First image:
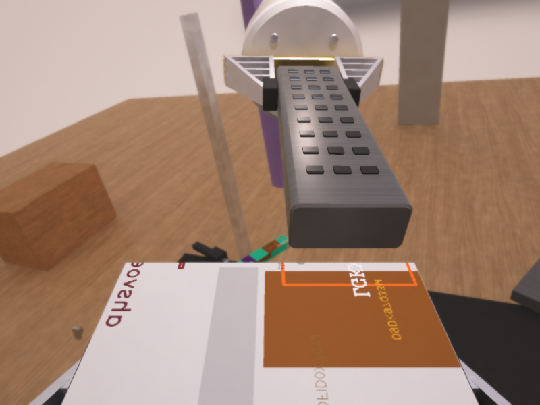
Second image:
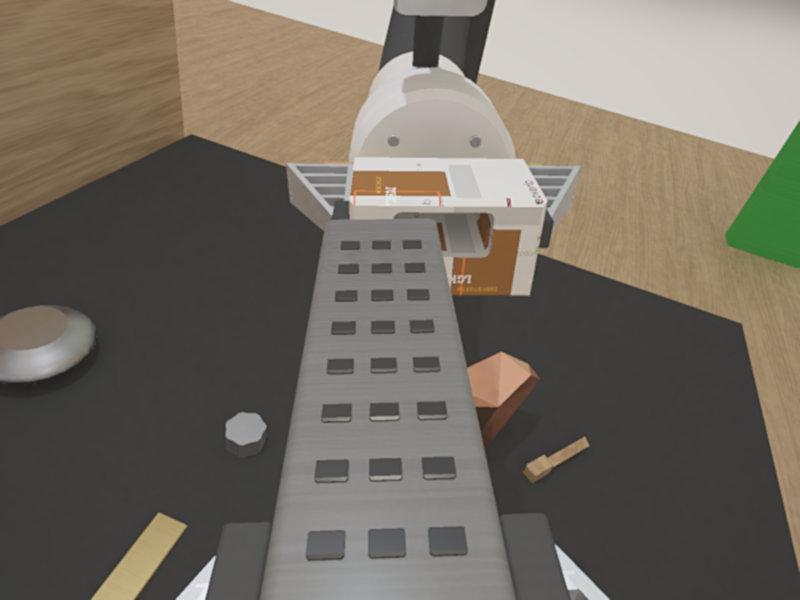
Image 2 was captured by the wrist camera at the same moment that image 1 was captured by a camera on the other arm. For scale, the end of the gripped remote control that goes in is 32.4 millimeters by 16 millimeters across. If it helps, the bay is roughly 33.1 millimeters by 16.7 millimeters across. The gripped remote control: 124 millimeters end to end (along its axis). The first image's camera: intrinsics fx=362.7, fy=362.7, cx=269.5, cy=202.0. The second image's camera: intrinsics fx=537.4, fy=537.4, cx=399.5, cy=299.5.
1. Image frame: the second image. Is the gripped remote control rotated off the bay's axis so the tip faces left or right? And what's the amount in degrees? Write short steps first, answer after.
Tip at (381, 242)
50 mm back along its center line: (383, 348)
If it were straight, that would be at (379, 352)
The difference has a component of 4.1 px right
At about 4.51 px/mm, that's 4.1 / 4.51 = 0.9 mm
Its back end leans asin(0.9 / 50) = 1° that way, so its tip points left
Answer: 1° left
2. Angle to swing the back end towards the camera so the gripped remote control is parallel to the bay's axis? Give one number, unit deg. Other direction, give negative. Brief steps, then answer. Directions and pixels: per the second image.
If it were straight, the gripped remote control would be seen about 29° from end-on
It's seen about 28° from end-on
Its back end leans 29 - 28 = 1° towards the camera, so its tip points away from the camera
Answer: -1
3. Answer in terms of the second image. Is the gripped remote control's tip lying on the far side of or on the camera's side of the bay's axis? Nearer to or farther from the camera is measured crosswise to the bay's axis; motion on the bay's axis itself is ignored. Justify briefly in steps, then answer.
The second image: tip at (381, 242), bay at (442, 235)
The first image: tip at (349, 228), bay at (275, 293)
Let g be the gap along the axis, d the offset away from the second image's camera, and s the offset to the right in the second image
s ≈ -19.4 mm
In the second image it looks -1.3 mm out along the axis: 0.48 g + 0.87 d + 0.1 s = -1.3
In the first image it looks 16.8 mm out along the axis: 0.76 g - 0.64 d + 0.08 s = 16.8
Solving: g = 16.9 mm, d = -8.6 mm
Answer: Camera's side
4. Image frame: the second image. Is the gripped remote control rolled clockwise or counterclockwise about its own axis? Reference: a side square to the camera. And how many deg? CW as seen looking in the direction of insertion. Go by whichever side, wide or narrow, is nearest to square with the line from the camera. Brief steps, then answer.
Across its tip, its midline runs from (329, 243) to (433, 241)
Square to the camera, that would run from (329, 243) to (433, 241)
So it's rolled about 0°
Answer: 0°
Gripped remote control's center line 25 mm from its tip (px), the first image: (334, 178)
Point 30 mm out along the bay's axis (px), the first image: (274, 218)
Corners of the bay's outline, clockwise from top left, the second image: (393, 212), (495, 212), (489, 257), (392, 256)
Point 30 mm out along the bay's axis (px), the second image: (451, 285)
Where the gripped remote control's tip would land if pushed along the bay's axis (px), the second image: (381, 217)
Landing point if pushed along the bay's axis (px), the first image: (362, 274)
